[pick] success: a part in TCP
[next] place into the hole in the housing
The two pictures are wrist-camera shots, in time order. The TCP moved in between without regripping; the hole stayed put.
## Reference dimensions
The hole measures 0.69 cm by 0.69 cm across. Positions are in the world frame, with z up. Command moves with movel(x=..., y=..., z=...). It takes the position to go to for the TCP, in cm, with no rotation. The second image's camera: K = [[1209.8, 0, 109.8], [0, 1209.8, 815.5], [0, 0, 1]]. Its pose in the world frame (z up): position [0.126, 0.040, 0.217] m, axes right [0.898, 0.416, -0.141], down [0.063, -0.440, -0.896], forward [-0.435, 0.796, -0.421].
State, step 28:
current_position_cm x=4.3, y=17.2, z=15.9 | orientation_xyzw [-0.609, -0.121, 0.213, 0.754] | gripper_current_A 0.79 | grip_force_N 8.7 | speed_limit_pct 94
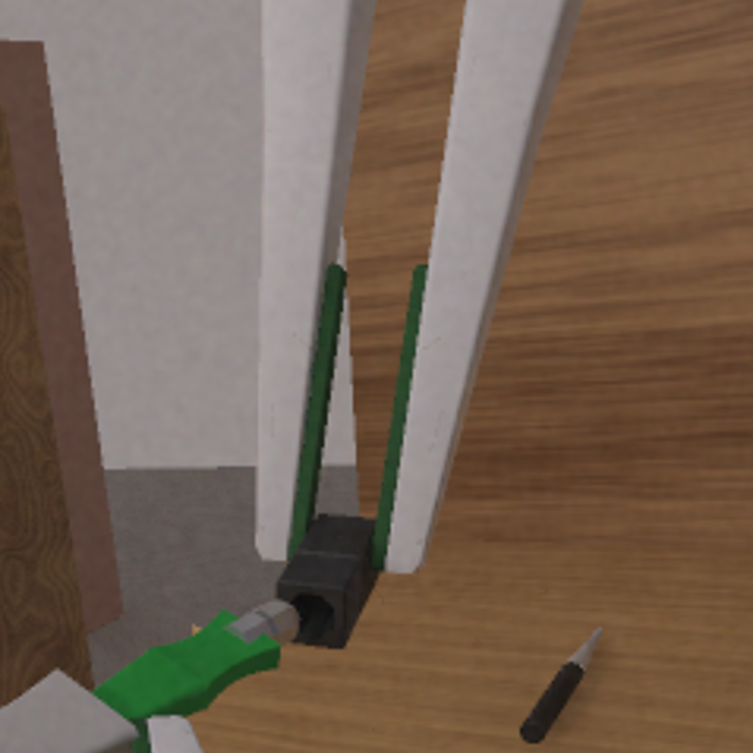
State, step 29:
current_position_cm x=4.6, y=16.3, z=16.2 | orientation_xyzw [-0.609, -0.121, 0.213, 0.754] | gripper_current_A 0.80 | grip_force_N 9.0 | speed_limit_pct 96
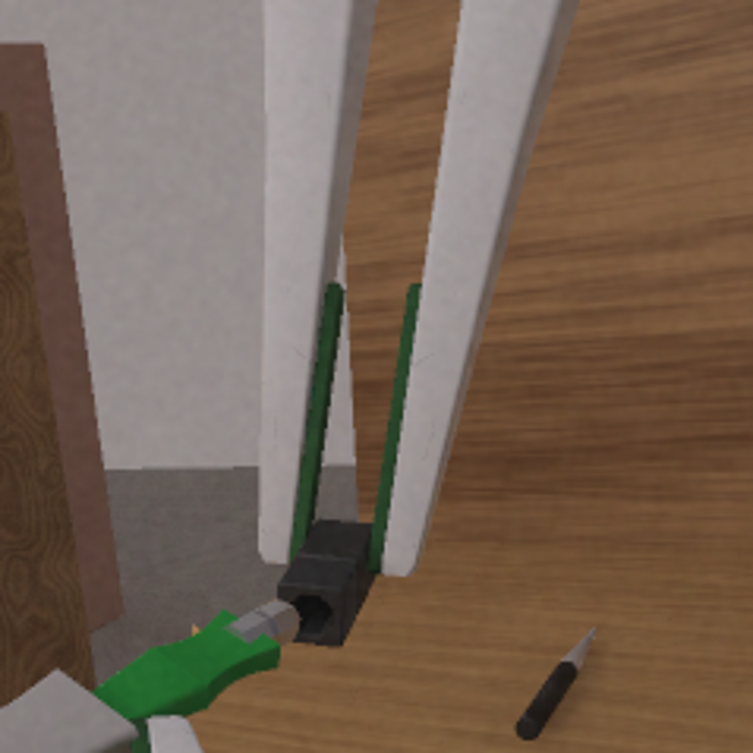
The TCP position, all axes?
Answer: x=4.6, y=16.3, z=16.2
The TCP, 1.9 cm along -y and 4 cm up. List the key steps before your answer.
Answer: Now at x=4.6, y=16.3, z=16.2
Move by x=0.0, y=-1.9, z=4.0
x: 4.6 + 0.0 = 4.6
y: 16.3 - 1.9 = 14.4
z: 16.2 + 4.0 = 20.2
=> movel(x=4.6, y=14.4, z=20.2)
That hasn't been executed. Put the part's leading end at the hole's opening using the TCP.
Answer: movel(x=4.5, y=17.7, z=15.8)
